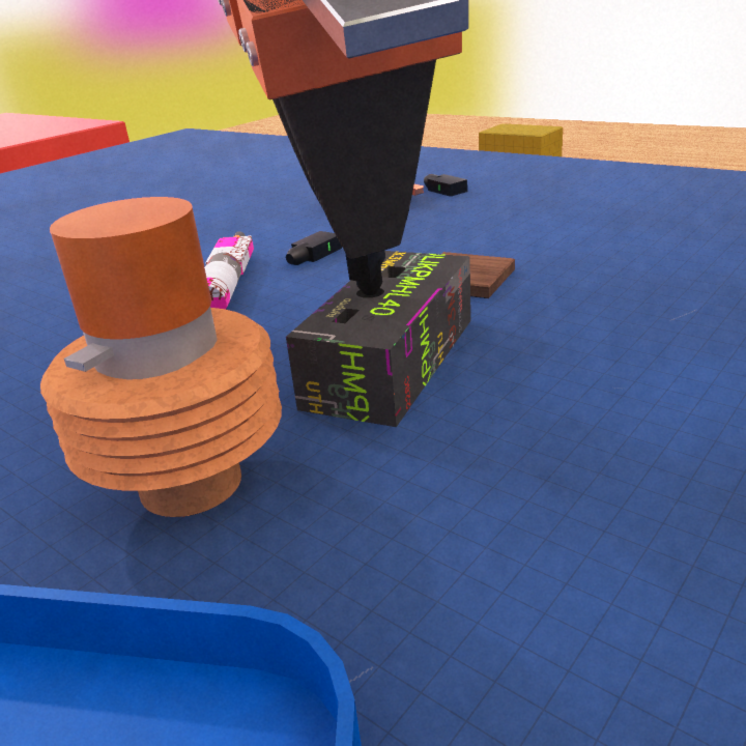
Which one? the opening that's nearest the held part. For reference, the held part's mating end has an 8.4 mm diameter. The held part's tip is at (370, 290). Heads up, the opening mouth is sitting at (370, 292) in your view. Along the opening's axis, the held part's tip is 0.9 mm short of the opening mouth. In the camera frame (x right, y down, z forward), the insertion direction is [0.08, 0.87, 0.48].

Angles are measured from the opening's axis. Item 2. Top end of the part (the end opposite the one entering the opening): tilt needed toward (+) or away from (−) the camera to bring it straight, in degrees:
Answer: -18°
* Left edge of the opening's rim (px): (356, 293)
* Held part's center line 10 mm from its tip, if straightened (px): (367, 260)
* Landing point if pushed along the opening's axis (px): (370, 292)
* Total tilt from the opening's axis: 18°
